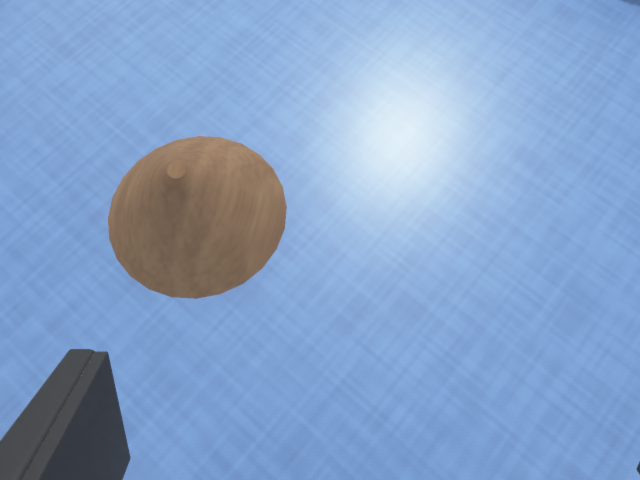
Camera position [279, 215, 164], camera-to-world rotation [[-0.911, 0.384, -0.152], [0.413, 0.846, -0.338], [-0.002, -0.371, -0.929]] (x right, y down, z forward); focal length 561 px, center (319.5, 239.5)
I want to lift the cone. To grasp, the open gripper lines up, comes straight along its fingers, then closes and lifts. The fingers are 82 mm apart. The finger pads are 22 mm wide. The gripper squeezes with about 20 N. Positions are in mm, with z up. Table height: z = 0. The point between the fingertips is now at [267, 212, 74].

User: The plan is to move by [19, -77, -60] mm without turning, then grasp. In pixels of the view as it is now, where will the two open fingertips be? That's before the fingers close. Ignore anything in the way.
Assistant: [48, 206] and [326, 211]

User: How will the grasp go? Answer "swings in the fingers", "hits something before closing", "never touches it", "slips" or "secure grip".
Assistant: slips
